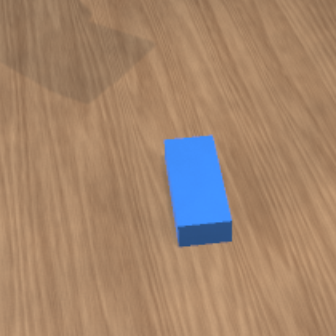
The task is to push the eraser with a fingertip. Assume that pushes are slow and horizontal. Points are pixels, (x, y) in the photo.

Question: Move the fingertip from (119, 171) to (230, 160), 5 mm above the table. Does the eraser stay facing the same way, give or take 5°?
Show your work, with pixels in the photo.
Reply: In the photo, it goes mostly right.
The center of mass is at (196, 188).
The push's line passes above the center of mass.
Pushing right, above the center of mass, turns it clockwise.
Answer: No
